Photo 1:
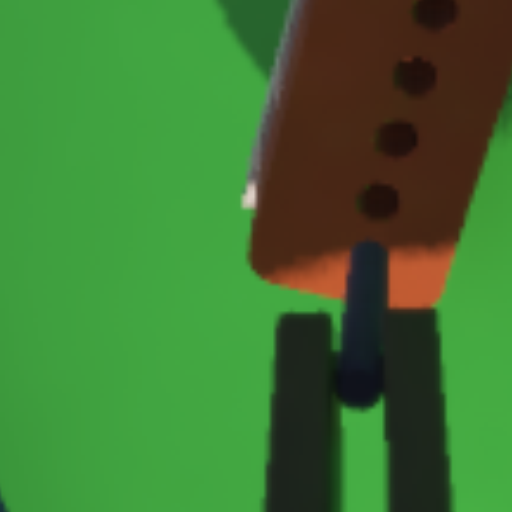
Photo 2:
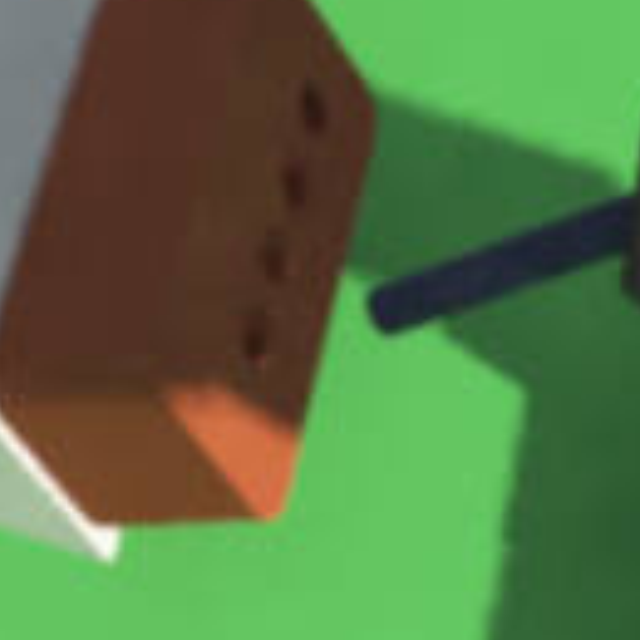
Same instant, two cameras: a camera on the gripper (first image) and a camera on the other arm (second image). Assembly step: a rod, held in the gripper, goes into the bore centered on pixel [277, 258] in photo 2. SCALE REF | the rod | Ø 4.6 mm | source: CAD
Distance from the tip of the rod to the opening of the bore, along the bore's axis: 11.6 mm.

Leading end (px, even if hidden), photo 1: (369, 258)
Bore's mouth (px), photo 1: (397, 141)
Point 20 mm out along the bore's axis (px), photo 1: (401, 238)
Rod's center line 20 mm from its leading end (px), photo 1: (363, 331)
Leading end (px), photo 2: (374, 315)
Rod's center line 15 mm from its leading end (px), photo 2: (541, 254)
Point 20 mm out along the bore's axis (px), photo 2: (492, 232)
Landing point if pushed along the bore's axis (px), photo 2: (250, 328)
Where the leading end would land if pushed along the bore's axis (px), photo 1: (369, 201)

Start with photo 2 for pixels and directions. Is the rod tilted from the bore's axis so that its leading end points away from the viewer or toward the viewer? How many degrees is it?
5 degrees toward

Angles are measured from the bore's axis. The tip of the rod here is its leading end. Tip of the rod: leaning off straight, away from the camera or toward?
Toward

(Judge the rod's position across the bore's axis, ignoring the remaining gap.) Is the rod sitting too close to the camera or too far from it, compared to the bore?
Too close

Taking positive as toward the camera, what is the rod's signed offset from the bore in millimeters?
+7 mm

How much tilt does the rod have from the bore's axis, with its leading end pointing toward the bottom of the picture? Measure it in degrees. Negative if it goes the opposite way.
14

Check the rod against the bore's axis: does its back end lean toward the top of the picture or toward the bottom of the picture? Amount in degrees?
14 degrees up
